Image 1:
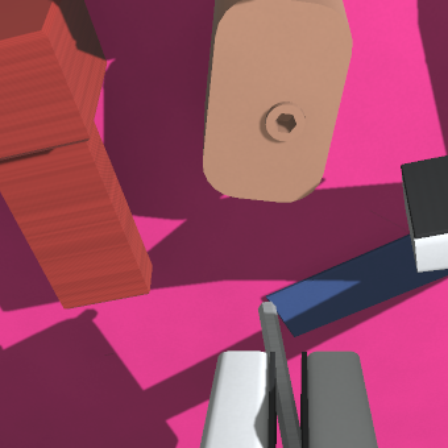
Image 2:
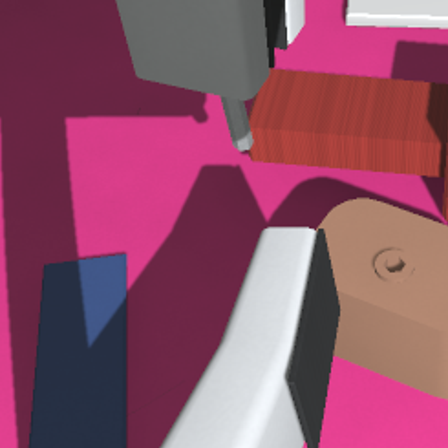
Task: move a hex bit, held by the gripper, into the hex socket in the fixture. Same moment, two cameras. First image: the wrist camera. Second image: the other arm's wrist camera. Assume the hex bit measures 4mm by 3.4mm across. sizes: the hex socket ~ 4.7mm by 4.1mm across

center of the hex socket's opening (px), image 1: (285, 123)
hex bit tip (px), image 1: (266, 307)
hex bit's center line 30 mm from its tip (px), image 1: (286, 411)
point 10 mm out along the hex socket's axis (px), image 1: (288, 149)
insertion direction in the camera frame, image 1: [-0.02, -0.75, 0.67]
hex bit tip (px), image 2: (243, 144)
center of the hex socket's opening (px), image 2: (394, 264)
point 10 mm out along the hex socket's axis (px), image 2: (394, 231)
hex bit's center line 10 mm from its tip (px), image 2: (234, 107)
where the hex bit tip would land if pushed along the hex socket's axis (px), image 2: (254, 213)
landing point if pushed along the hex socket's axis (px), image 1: (263, 252)
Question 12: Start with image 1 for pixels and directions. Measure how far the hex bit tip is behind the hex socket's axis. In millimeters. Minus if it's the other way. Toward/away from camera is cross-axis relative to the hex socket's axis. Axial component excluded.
+32.1
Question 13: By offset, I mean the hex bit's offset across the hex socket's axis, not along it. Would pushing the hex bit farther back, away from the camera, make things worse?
Yes
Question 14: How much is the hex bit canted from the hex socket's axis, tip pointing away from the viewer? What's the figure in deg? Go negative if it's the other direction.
-1
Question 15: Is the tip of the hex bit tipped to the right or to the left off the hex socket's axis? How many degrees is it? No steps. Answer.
left, 5°
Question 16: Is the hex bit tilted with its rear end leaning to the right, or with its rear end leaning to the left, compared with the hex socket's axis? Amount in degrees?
right, 5°
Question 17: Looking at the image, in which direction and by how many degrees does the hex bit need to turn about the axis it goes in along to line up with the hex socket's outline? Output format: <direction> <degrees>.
clockwise 10
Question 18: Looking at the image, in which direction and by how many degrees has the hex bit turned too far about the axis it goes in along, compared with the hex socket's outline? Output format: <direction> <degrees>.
counterclockwise 10
